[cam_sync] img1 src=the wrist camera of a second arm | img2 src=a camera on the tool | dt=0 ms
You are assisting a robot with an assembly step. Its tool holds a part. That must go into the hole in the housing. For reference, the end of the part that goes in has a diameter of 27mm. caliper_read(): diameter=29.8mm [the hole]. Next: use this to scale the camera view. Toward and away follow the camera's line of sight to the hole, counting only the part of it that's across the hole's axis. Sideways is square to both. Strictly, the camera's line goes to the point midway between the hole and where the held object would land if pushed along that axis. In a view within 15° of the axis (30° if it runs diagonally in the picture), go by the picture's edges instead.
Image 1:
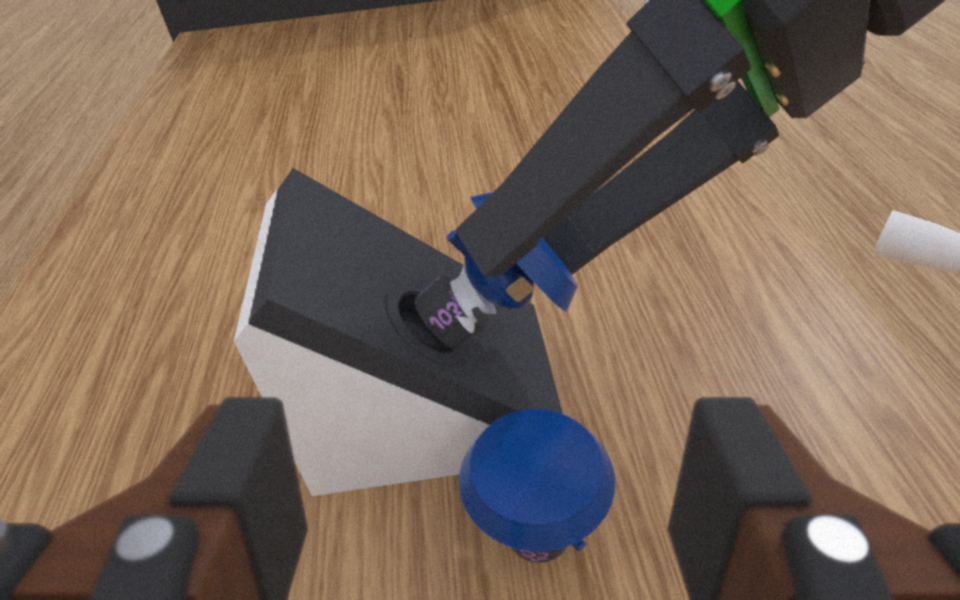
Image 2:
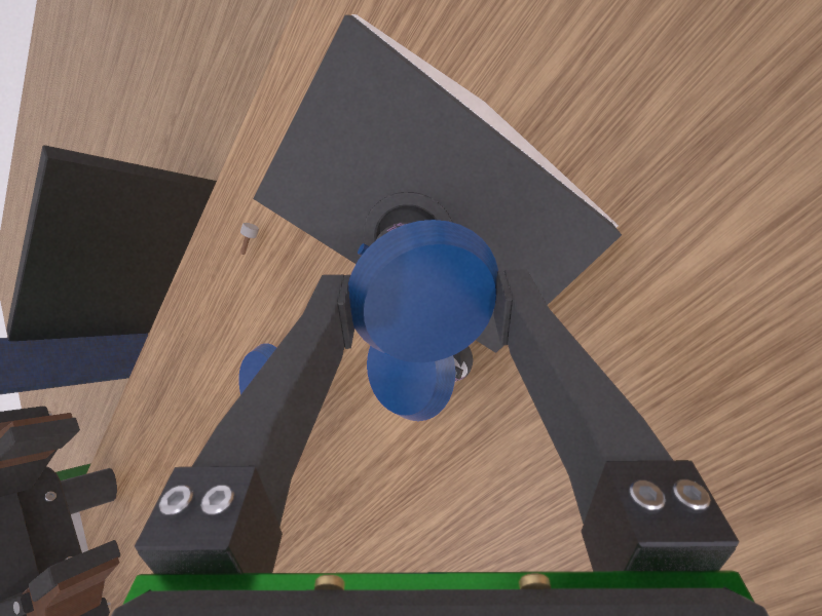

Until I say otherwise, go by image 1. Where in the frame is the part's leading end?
[436, 323]
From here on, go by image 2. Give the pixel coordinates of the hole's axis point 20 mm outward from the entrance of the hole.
[404, 257]
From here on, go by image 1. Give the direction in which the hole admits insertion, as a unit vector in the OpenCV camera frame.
[-0.64, 0.62, 0.47]
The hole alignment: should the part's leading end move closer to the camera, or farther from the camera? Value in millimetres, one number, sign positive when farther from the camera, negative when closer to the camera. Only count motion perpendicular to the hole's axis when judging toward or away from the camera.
4.0
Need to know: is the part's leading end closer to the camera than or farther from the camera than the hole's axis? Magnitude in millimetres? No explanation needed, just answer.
closer, 4.0 mm
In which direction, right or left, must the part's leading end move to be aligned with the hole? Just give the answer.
left
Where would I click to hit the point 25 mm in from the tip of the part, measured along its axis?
[483, 284]
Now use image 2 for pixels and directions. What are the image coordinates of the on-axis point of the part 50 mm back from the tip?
[429, 303]
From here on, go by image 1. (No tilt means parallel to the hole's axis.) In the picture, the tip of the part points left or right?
left
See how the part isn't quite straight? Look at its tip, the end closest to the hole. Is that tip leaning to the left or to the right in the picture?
Left
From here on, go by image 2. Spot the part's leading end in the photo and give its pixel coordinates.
[402, 249]
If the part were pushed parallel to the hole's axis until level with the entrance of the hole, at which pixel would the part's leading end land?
[403, 246]
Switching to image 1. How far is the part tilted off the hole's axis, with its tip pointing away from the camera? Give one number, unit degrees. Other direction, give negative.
-16.2
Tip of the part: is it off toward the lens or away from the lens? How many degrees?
Toward the lens, 16.2°
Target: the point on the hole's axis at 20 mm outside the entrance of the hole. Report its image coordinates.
[460, 290]
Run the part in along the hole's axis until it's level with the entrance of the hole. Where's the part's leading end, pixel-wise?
[430, 329]
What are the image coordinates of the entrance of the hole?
[430, 321]
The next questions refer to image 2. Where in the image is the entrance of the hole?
[408, 238]
